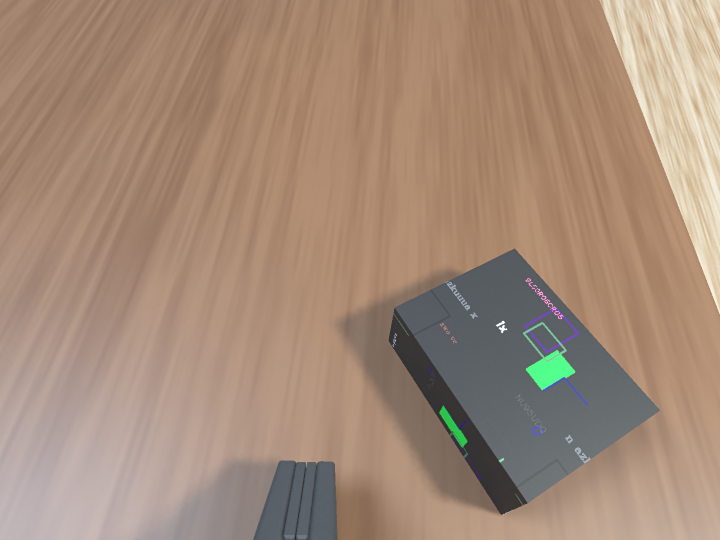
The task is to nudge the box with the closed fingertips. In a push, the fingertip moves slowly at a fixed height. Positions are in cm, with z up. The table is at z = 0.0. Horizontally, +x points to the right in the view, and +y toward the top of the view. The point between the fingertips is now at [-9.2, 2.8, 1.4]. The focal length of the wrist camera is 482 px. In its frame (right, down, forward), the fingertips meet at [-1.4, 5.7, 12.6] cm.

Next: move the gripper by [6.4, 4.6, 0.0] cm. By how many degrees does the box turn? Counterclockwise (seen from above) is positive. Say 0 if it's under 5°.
-27

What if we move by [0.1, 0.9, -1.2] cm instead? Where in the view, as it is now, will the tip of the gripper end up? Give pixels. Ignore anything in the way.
[312, 459]

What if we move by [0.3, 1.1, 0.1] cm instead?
[320, 443]

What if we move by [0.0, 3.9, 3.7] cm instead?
[306, 286]
